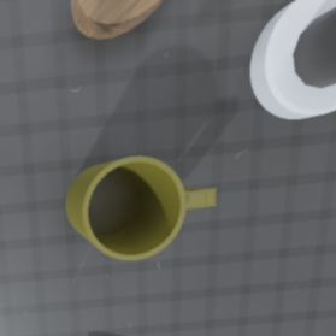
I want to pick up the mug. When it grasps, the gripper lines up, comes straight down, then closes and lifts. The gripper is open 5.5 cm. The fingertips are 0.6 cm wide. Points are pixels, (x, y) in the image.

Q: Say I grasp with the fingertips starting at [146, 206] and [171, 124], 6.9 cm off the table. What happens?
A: It's held firmly, and lifts cleanly.
